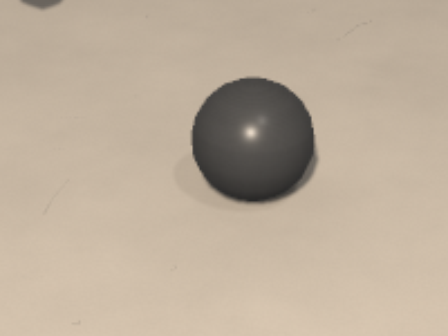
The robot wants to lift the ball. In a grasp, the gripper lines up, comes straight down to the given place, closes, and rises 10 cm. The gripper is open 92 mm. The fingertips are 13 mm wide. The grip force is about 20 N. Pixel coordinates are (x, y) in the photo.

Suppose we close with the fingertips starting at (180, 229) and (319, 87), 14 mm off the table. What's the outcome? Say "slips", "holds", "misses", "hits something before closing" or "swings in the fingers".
holds
